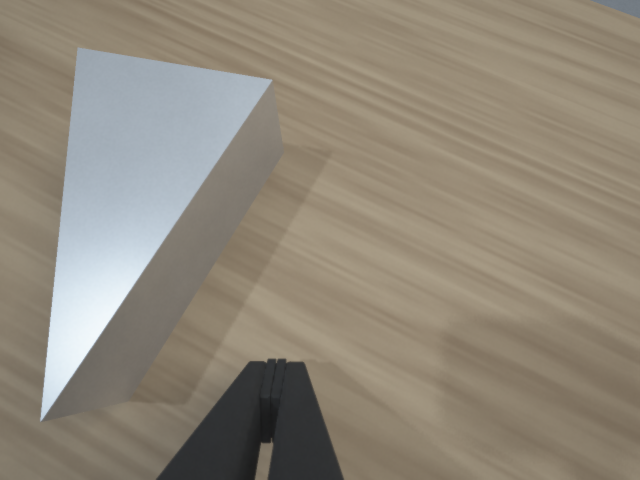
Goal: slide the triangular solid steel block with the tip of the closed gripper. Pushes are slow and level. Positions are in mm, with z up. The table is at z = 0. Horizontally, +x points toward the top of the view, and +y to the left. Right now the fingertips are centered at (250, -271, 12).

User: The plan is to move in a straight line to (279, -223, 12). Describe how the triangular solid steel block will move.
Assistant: It slides, and turns clockwise by about 35° (seen from above).

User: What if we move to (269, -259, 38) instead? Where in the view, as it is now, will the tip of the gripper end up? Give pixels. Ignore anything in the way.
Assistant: (213, 292)

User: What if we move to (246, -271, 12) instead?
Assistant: (278, 397)

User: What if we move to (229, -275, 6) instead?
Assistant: (293, 463)

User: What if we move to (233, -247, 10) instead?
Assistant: (184, 450)

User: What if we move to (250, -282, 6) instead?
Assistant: (319, 378)
